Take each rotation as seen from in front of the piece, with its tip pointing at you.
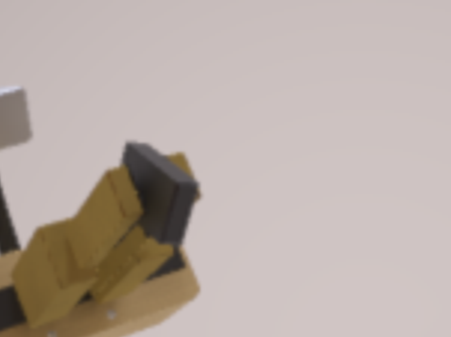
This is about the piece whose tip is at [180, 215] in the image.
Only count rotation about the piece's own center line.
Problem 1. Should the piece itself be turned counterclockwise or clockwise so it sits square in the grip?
Counterclockwise
